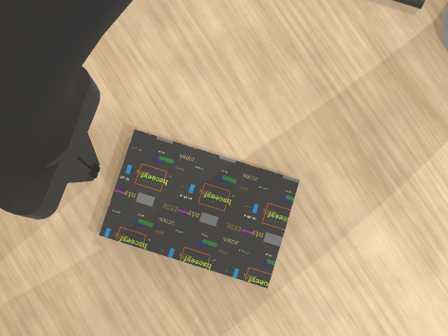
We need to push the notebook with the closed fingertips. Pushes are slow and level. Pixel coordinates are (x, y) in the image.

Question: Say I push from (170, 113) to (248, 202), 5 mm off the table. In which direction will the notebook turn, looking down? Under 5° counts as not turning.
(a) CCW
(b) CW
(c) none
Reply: b
